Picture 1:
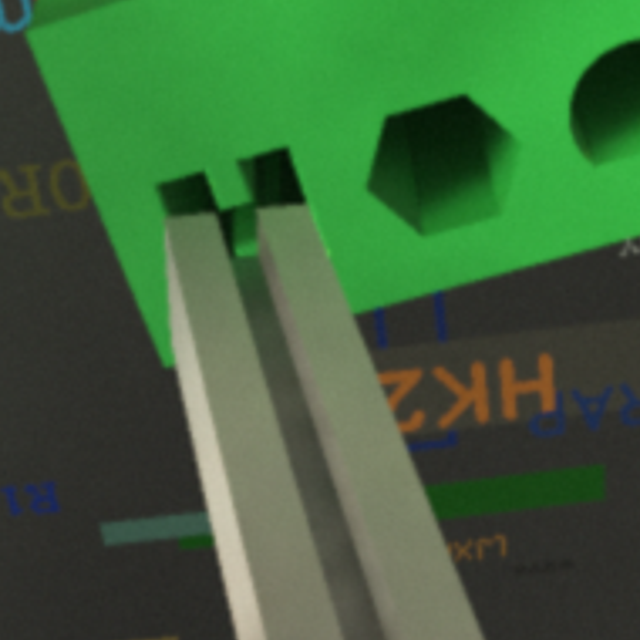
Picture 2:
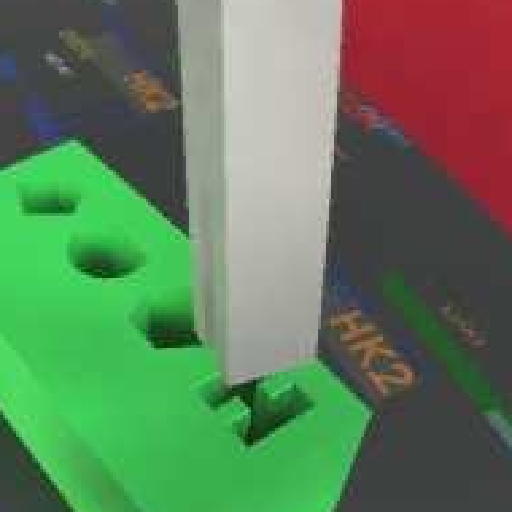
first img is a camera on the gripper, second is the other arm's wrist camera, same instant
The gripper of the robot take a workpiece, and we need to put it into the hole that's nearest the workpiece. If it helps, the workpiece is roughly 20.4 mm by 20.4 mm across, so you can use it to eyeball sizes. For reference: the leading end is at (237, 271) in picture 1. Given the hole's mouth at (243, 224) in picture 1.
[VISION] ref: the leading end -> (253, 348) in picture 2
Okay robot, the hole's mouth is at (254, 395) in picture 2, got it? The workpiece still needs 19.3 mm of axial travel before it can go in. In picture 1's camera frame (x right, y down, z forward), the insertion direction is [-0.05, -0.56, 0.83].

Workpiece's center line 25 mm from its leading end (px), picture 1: (264, 359)
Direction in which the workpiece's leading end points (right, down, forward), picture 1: [-0.21, -0.53, 0.82]
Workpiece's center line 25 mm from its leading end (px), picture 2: (255, 256)
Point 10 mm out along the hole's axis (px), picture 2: (258, 369)
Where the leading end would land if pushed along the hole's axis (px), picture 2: (245, 400)
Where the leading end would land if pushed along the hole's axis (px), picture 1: (239, 209)
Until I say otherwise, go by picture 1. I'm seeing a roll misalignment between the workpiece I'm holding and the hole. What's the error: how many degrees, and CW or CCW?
17° CW
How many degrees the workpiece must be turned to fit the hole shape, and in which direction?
17° counterclockwise
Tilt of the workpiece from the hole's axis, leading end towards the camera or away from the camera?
Away
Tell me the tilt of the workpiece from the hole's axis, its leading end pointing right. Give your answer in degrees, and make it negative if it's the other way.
-9
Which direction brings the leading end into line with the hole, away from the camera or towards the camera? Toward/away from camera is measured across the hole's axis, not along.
Away
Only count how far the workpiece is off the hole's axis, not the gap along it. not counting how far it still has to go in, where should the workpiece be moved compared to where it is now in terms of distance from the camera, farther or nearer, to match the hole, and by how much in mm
farther, 2.5 mm
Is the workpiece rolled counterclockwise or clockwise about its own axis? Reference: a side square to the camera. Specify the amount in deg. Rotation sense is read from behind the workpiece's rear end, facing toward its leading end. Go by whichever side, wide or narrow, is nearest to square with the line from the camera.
13 degrees clockwise
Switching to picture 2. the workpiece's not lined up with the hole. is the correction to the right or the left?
to the right
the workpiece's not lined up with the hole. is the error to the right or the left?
to the left
